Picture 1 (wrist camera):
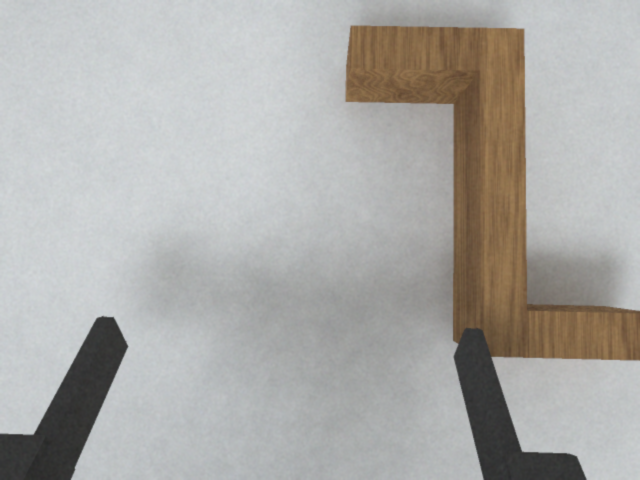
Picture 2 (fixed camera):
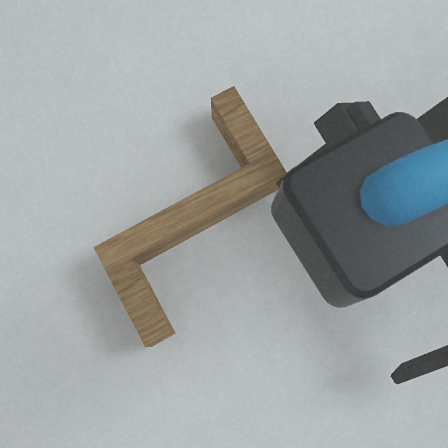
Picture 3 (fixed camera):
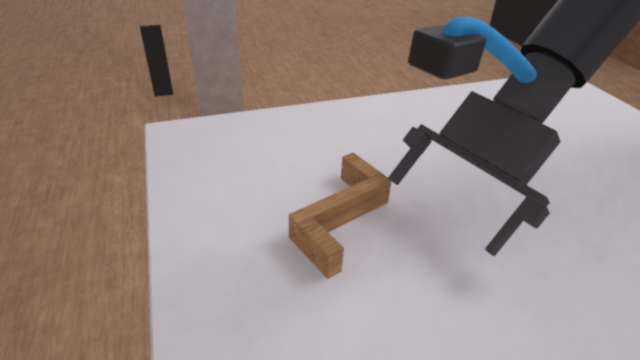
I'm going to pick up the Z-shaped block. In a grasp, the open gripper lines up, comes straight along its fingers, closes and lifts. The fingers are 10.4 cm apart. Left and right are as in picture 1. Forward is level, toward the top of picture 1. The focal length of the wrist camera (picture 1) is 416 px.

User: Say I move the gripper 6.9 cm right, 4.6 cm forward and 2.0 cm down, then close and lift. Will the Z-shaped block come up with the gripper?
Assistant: Yes.

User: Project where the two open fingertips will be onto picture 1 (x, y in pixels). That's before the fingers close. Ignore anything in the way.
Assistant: (340, 193) and (626, 201)
